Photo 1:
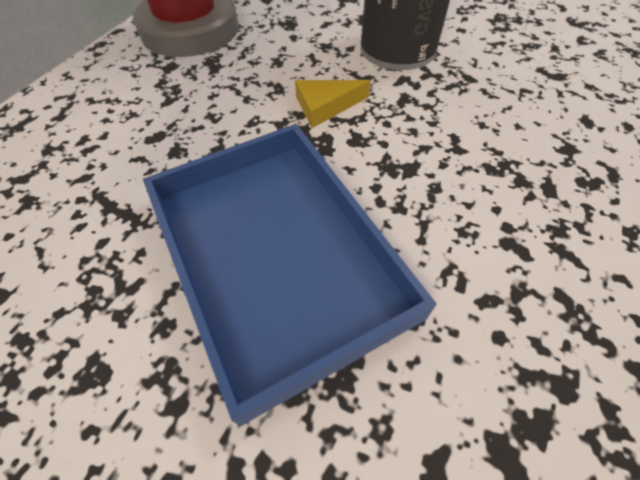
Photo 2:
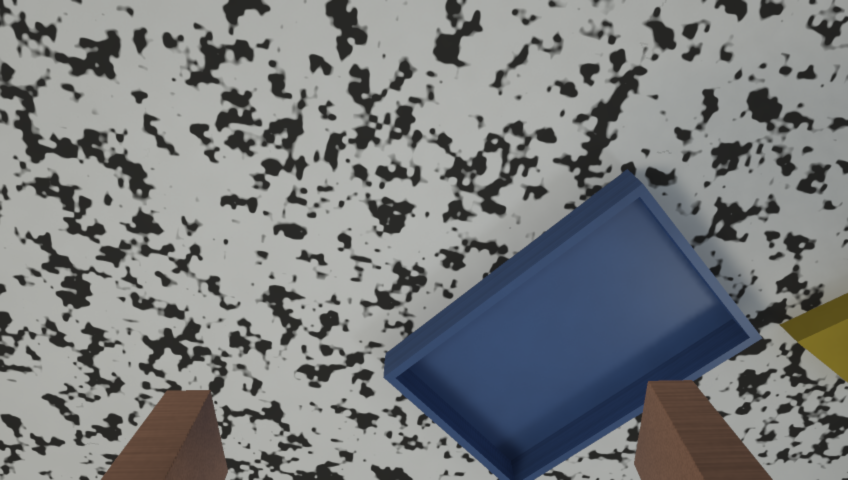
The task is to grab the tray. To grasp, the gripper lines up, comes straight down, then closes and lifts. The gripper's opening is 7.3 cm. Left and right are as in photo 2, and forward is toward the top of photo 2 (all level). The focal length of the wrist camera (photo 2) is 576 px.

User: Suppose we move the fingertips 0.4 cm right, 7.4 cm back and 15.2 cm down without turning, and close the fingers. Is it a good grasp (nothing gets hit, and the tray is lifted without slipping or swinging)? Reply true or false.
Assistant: true

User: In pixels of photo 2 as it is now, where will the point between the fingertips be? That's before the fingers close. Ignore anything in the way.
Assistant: [433, 319]

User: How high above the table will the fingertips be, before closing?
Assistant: 0.8 cm
